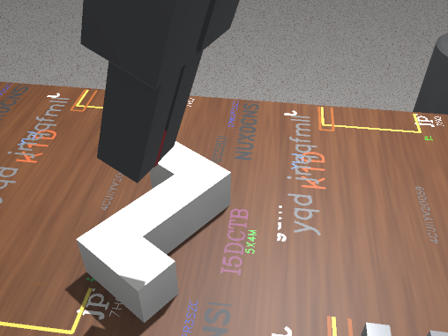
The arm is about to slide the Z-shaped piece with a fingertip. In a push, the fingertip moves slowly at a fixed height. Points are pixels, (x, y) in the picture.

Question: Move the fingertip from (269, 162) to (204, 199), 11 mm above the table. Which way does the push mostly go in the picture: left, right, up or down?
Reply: left

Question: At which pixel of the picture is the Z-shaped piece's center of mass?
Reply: (161, 220)

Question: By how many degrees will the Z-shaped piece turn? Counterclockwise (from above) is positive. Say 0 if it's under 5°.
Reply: 0
